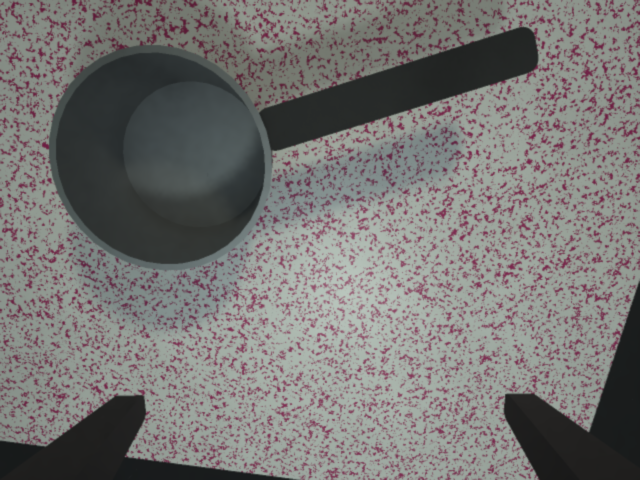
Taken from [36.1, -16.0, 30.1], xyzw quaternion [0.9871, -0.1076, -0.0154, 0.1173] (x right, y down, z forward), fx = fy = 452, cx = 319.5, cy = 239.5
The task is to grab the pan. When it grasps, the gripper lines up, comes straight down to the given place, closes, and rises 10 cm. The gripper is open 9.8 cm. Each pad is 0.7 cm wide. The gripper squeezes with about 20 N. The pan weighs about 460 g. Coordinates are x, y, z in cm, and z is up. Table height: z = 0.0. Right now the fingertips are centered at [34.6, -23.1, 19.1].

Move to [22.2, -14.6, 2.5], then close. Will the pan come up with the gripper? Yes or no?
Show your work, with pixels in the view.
Open fingertips: [11, 158] and [173, 157]
Their height above the table: 2.5 cm
Way in: clear.
The fingers overlap it by 4.3 cm from their tips.
Width at the pads: 0.8 cm
Once gripped, the pads press on it about 5° from head-on.
Weight: about 460 g
Center of mass: [200, 154], 6.3 cm horizontally from the middle of where it's gripped
The pads can hold that.
Answer: Yes
